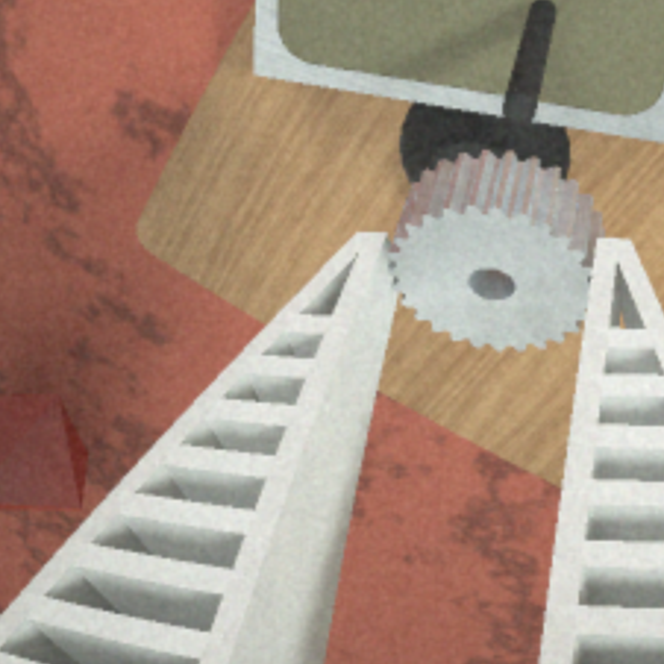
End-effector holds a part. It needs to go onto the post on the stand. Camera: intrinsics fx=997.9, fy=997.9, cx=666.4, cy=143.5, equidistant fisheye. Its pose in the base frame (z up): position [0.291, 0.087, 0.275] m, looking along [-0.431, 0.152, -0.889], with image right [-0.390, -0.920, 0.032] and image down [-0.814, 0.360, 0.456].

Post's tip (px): (518, 112)
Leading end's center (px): (503, 227)
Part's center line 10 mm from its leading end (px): (494, 274)
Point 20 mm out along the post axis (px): (507, 160)
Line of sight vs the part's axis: 46 degrees
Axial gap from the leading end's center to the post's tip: 42 mm
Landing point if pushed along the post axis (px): (528, 113)
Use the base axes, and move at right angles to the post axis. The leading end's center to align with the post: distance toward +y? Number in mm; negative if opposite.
+2
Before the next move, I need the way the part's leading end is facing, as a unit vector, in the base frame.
[0.18, -0.14, -0.97]
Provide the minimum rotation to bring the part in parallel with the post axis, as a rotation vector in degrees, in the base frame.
[8, 10, 0]
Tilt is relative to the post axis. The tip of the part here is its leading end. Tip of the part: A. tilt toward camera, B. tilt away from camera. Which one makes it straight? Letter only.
B
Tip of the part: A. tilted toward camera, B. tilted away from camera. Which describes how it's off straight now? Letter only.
A
